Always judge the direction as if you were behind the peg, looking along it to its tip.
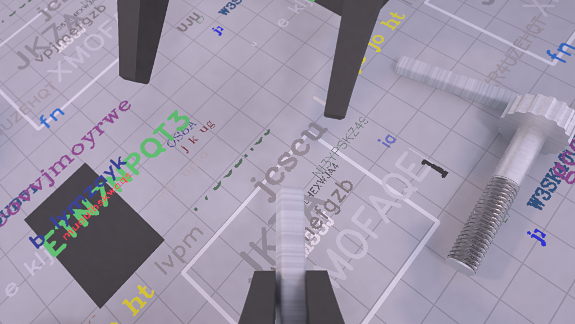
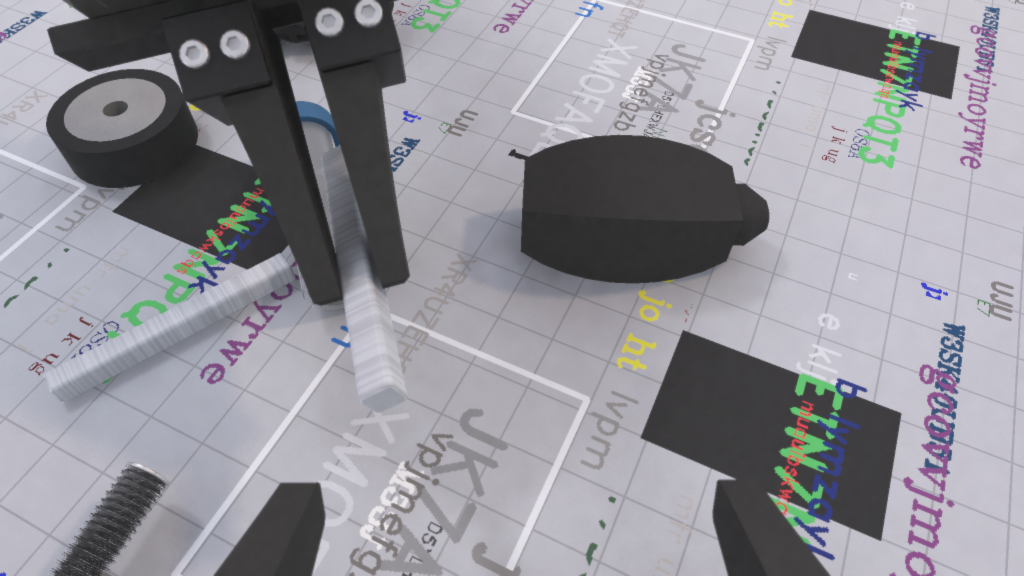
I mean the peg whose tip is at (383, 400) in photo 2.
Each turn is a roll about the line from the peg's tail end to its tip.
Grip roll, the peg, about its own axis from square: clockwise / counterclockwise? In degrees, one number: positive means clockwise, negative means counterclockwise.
+17
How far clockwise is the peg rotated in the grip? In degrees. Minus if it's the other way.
+17
